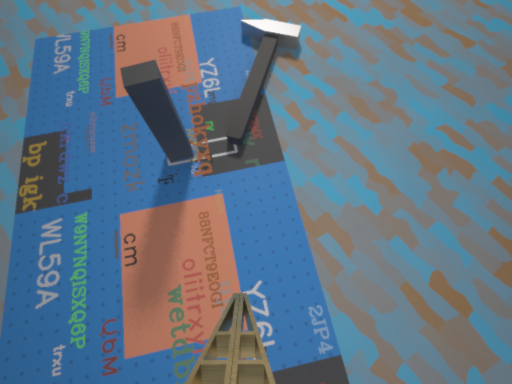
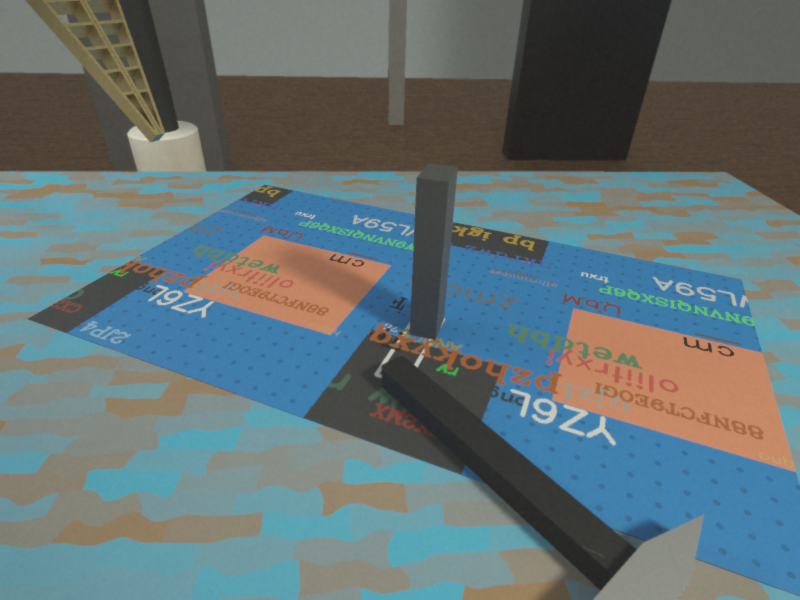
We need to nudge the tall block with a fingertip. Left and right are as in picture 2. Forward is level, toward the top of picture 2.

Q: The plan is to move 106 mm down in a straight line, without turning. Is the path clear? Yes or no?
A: Yes
